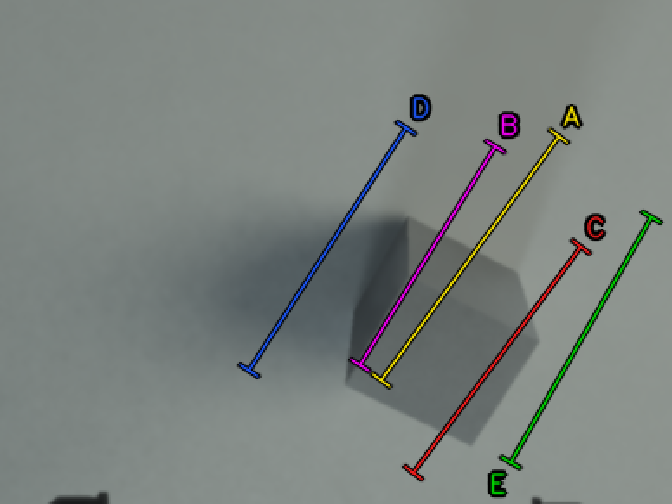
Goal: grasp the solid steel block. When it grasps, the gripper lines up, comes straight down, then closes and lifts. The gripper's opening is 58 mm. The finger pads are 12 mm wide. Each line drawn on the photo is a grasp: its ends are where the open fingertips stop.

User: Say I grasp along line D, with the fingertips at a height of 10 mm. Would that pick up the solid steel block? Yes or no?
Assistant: No
